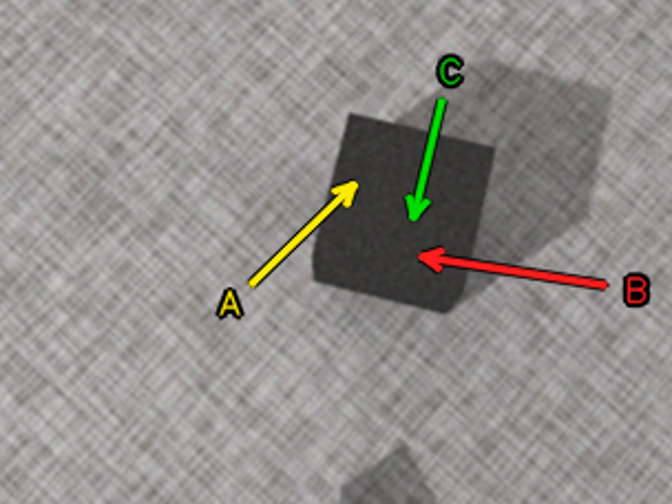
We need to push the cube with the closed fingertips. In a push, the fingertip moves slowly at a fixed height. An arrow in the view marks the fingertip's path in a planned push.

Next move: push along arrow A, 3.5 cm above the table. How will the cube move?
It slides, and turns clockwise by about 25° (seen from above).
